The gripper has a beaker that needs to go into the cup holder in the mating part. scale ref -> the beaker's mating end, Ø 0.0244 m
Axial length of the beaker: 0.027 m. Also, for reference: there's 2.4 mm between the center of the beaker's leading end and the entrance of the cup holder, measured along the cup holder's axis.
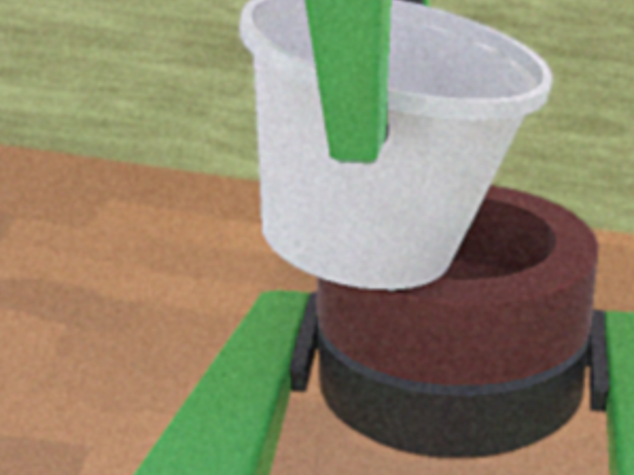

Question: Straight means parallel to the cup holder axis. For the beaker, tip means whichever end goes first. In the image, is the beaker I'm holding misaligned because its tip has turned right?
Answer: No

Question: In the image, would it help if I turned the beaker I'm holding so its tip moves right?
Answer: Yes

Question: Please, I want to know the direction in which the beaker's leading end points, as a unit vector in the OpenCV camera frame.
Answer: [-0.23, 0.88, 0.41]

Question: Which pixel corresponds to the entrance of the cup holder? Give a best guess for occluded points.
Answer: (458, 234)

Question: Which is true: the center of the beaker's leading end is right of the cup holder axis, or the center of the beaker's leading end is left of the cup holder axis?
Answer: Left

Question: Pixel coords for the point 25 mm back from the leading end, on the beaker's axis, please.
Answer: (397, 55)

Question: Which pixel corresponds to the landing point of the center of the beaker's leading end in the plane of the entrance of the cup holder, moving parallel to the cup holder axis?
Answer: (357, 255)

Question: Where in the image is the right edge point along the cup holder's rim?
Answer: (555, 236)

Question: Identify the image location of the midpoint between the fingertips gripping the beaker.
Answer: (388, 85)

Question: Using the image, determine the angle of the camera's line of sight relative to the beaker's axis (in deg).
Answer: 63°

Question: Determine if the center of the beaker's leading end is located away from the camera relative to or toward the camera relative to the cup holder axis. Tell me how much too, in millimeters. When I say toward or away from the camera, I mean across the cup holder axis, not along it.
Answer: Toward, 7.3 mm

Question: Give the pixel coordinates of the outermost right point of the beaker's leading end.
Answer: (450, 256)

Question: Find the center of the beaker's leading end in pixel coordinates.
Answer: (357, 238)

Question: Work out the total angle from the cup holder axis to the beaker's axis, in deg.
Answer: 11°
